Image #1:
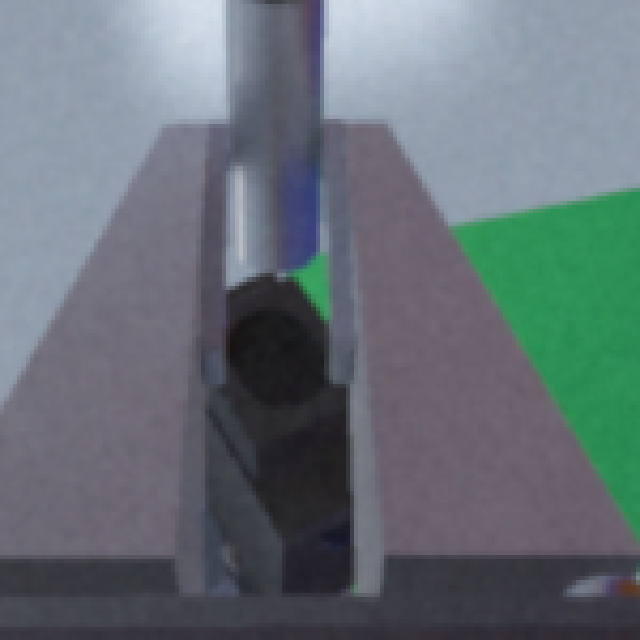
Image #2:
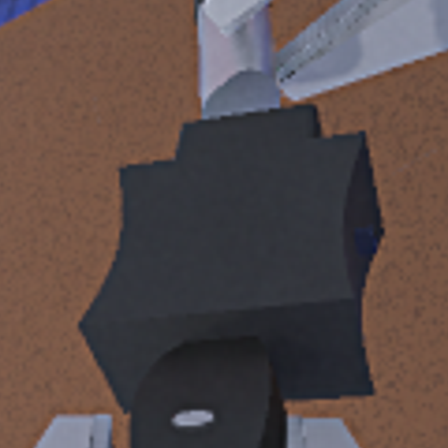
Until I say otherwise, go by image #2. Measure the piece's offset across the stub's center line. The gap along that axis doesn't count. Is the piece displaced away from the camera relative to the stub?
No
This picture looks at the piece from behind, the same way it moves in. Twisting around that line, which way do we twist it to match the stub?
Counterclockwise.
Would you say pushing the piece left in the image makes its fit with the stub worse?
No
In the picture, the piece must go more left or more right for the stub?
More left
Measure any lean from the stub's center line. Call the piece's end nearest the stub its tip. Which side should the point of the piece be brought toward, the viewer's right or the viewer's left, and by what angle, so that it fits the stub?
The viewer's left, 9°
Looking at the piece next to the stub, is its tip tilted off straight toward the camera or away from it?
Its tip is tilted off toward the camera.
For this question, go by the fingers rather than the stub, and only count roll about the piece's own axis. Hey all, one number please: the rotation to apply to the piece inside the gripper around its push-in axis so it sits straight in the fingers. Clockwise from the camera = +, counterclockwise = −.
16°
